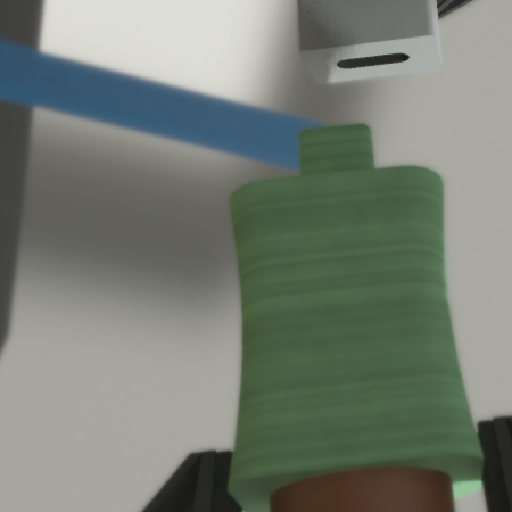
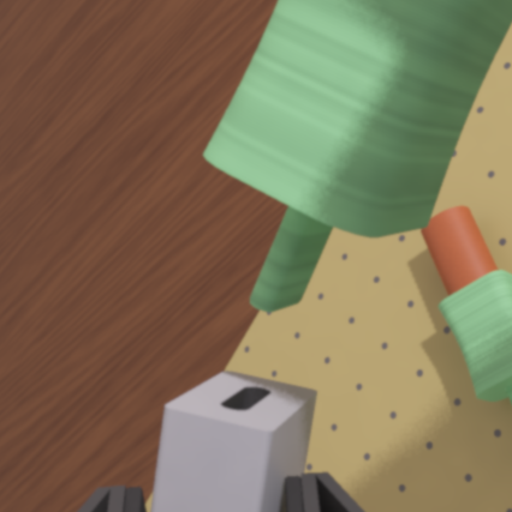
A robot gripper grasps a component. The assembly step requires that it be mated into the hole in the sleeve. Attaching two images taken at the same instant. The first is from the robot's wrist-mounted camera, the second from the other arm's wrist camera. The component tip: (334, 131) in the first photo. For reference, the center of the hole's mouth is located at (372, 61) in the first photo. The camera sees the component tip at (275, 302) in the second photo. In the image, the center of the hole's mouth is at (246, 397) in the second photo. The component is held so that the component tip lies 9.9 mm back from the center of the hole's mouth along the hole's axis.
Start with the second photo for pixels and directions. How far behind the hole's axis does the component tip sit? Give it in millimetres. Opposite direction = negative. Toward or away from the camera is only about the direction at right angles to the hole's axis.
5.9
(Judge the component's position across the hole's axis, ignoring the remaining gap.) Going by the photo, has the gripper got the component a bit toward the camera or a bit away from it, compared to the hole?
A bit away from the camera, 5.9 mm.
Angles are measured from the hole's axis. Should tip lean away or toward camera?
toward
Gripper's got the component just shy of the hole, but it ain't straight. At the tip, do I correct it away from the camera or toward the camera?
Toward
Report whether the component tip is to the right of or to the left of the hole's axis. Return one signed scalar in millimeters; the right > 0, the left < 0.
1.5
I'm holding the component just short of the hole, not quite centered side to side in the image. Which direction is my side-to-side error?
Rightward.
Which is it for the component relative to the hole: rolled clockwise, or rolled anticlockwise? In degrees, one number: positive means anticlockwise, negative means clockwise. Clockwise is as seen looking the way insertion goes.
-8
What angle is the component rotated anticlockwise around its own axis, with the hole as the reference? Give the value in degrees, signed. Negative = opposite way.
-8
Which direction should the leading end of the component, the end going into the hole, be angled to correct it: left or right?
right
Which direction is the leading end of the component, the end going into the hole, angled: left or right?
left
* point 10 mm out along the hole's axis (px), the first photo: (377, 126)
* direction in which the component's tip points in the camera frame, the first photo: [-0.11, -0.85, 0.51]
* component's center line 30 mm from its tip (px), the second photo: (383, 51)
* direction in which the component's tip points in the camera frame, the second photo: [-0.38, 0.88, 0.28]
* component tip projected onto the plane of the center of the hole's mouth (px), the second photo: (262, 385)
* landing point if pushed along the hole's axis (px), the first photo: (331, 66)
